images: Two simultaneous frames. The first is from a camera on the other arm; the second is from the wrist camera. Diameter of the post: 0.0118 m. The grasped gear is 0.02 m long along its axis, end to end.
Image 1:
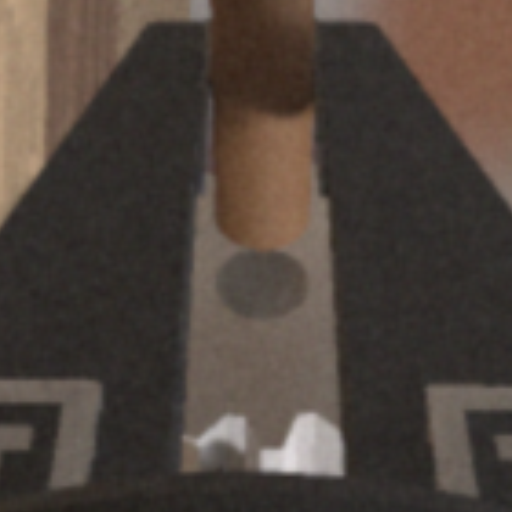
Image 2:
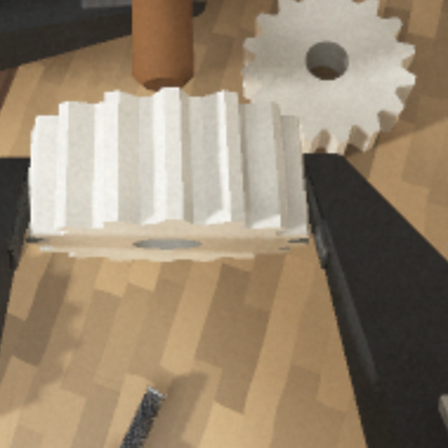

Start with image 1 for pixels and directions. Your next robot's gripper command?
It's lined up and straight, so push it straight on.
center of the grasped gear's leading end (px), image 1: (262, 282)
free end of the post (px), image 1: (262, 227)
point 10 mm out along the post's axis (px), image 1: (262, 286)
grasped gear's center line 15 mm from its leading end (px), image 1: (262, 365)
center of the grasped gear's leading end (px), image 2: (164, 132)
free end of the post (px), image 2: (163, 85)
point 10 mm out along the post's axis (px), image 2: (164, 136)
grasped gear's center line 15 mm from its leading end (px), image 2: (166, 214)
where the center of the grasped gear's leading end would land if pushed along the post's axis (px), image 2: (163, 85)
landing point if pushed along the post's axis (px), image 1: (262, 227)
